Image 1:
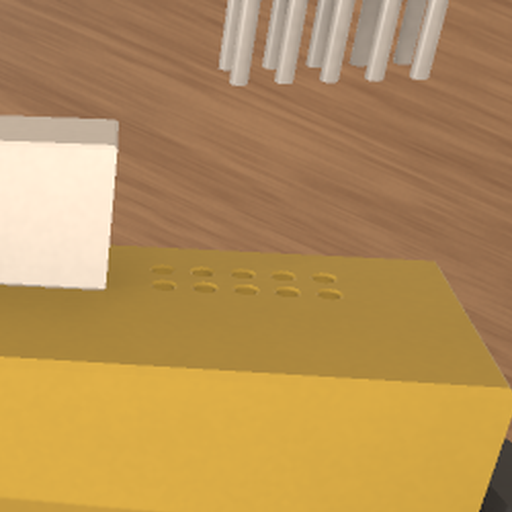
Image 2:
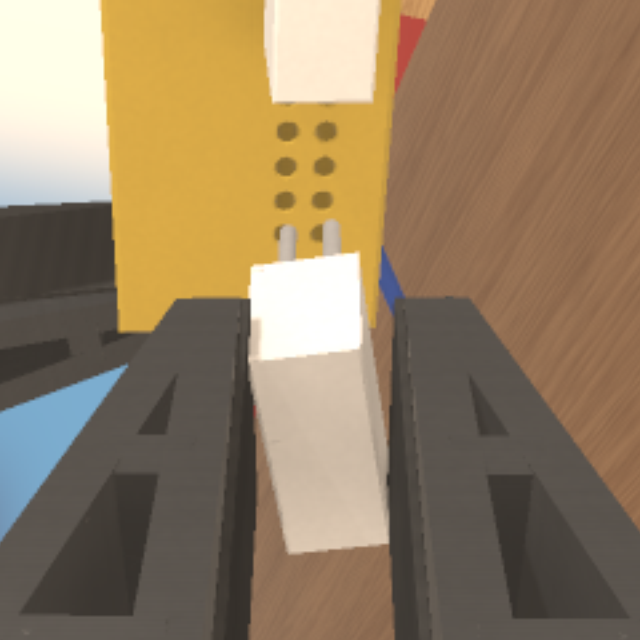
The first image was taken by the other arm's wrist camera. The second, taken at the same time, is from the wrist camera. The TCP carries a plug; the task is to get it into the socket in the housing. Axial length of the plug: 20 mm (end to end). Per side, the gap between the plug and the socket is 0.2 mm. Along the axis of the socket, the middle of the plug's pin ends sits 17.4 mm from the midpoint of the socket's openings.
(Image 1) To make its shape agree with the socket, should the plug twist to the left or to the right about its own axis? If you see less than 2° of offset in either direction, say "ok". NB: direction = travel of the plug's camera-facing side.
left

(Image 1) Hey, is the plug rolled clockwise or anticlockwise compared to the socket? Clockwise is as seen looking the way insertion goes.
anticlockwise

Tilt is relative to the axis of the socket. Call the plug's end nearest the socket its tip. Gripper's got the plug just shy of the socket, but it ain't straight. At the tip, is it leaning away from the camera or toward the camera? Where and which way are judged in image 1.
Away

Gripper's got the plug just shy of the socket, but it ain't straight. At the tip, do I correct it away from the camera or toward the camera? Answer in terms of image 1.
Toward

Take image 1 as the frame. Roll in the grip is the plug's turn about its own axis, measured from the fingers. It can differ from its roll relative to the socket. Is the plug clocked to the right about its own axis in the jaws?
yes

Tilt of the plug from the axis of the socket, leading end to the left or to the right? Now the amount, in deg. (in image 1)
left, 1°
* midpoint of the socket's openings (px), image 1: (244, 281)
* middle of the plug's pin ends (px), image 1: (321, 72)
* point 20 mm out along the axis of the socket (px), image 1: (284, 36)
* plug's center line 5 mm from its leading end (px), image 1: (335, 3)
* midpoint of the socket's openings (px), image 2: (305, 167)
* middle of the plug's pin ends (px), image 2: (322, 303)
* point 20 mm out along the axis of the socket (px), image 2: (325, 286)
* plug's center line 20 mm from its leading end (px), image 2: (322, 455)
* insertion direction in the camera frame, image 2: [-0.05, -0.62, 0.78]
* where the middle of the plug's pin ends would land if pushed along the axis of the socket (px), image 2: (305, 199)
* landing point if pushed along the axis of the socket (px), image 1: (282, 282)

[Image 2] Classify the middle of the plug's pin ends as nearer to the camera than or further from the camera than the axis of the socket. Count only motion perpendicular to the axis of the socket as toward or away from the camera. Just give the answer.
further

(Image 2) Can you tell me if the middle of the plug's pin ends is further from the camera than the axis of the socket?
yes
